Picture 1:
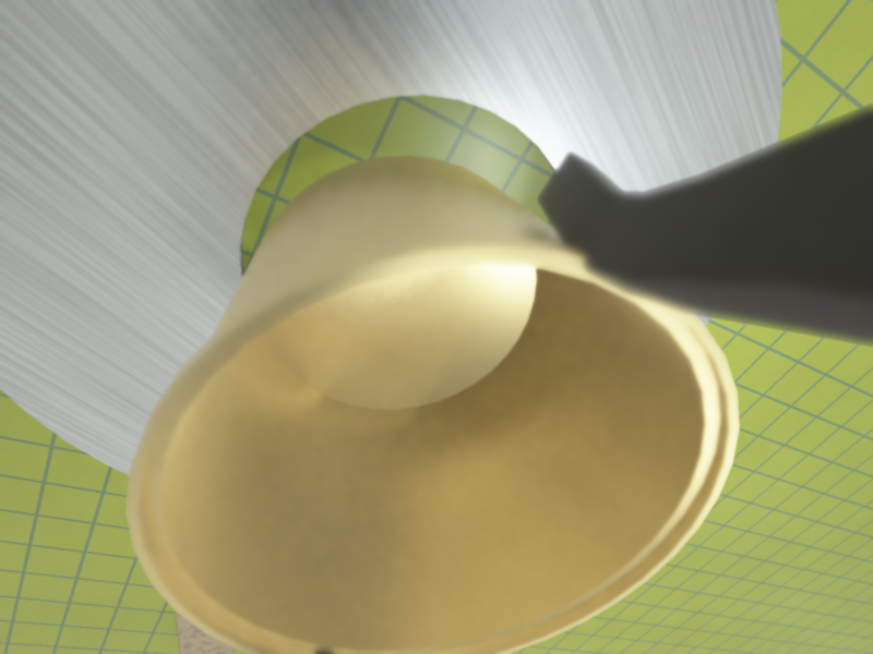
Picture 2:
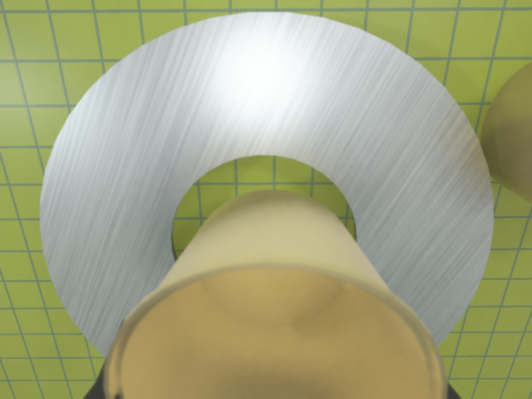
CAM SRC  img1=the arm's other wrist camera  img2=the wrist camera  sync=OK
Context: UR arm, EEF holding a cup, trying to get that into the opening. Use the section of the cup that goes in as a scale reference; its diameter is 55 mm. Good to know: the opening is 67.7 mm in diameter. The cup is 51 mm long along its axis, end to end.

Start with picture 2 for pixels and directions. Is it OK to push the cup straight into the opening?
Not yet. Tilt the cup's tail end 2 deg right, pivoting on its leading end. Then push it straight in.
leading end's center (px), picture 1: (400, 300)
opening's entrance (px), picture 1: (413, 271)
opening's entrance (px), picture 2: (263, 245)
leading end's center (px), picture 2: (272, 264)
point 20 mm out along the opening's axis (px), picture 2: (264, 277)
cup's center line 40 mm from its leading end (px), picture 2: (272, 360)
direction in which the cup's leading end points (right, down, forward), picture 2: [0.04, -0.37, 0.93]
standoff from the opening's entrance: 8.4 mm
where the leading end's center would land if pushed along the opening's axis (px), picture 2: (271, 252)
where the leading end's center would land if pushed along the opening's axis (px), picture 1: (396, 278)

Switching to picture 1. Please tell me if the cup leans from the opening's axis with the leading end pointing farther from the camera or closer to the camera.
farther
